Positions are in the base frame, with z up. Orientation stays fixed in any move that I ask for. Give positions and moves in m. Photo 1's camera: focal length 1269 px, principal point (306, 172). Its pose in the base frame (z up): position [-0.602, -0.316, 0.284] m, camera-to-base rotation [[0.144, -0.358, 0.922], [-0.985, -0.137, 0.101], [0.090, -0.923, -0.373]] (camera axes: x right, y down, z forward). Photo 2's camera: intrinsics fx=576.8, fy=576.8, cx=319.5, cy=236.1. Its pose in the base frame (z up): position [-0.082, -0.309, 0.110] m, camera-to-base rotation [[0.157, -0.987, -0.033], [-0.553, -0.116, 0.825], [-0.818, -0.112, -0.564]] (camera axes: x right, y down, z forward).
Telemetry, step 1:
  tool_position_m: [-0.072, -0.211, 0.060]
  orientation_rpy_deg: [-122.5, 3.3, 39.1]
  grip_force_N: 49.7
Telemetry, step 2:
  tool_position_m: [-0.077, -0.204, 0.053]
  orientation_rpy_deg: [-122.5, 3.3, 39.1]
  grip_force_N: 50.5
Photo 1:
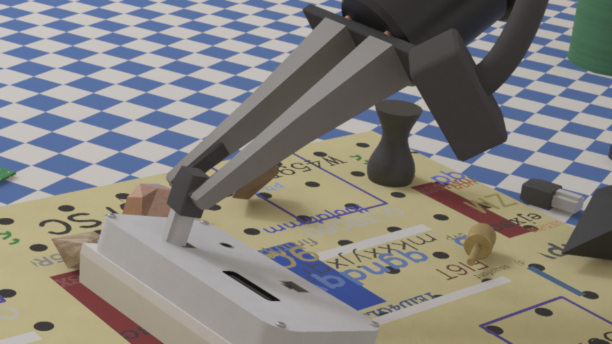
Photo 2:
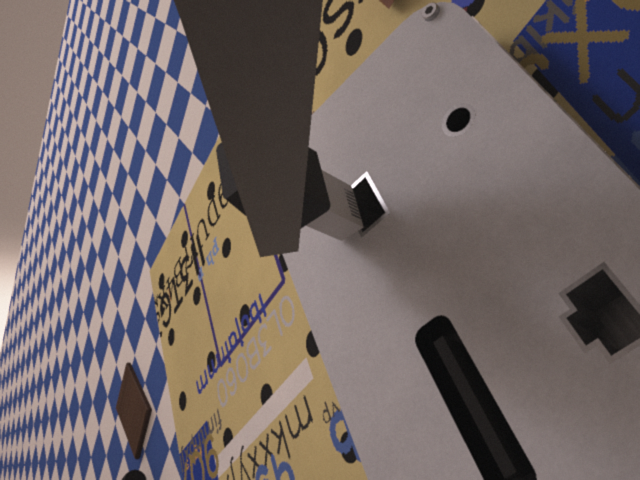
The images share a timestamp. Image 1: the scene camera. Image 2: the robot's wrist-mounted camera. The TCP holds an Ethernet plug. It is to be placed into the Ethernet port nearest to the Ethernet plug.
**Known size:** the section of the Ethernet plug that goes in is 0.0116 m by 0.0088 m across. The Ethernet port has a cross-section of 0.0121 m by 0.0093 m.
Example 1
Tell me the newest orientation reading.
[-122.5, 3.3, 39.1]

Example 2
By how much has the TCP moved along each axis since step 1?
[-0.005, 0.007, -0.007]

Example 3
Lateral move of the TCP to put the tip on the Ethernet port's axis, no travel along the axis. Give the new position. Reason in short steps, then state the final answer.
Now at [-0.077, -0.204, 0.053]
Move by [0.003, -0.004, -0.001]
x: -0.077 + 0.003 = -0.074
y: -0.204 - 0.004 = -0.208
z: 0.053 - 0.001 = 0.052
Final answer: [-0.074, -0.208, 0.052]
